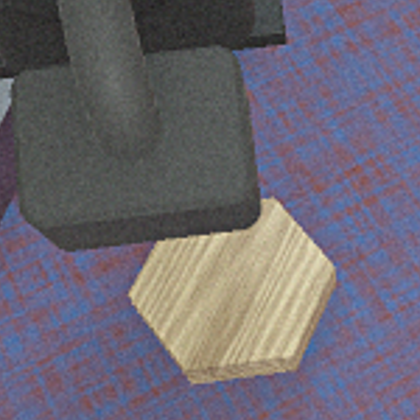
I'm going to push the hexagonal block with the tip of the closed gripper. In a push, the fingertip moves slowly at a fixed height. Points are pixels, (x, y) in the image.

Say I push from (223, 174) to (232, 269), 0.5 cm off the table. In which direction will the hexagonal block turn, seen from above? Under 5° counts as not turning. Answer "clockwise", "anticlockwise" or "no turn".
no turn
